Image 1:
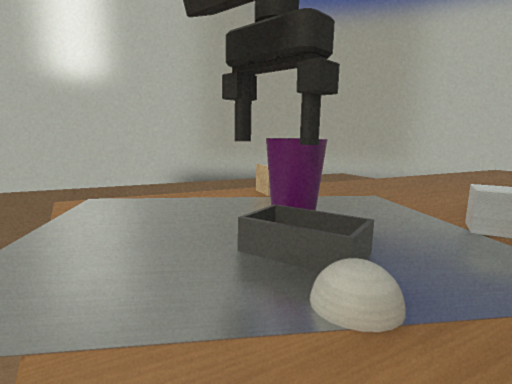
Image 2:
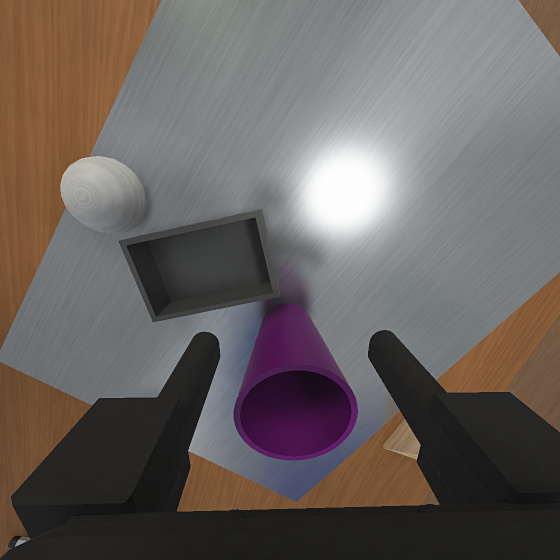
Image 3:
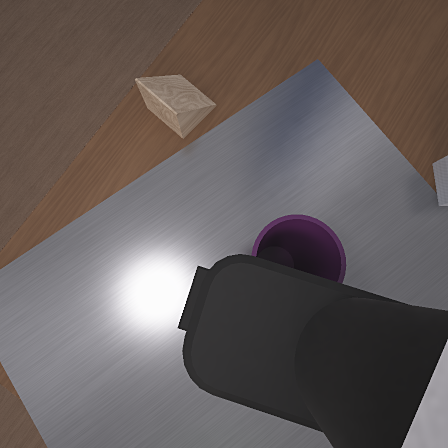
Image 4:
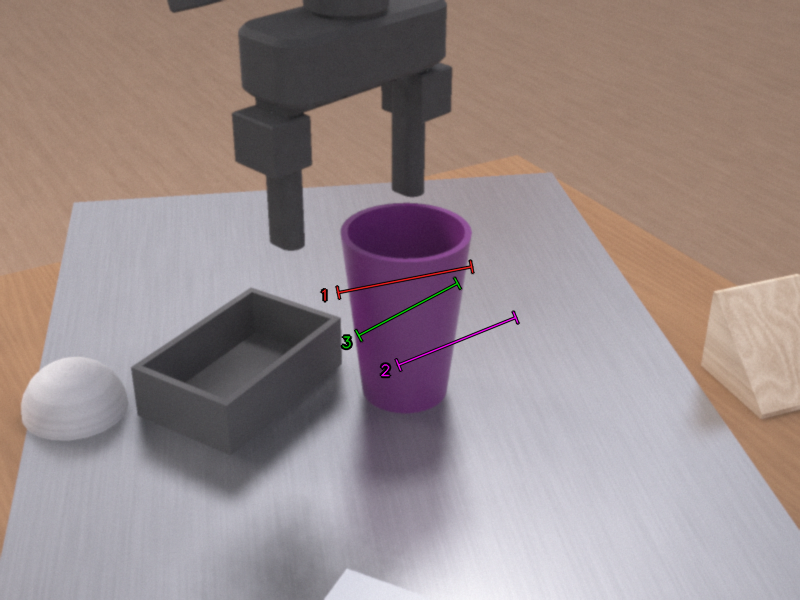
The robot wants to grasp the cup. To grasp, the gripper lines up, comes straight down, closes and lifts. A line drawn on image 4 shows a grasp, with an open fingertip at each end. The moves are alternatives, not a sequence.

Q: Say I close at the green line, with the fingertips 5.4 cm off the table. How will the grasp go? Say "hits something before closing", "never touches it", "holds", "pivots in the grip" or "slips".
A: holds

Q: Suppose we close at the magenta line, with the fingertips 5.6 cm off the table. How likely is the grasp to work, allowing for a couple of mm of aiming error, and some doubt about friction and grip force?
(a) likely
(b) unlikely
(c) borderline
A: b
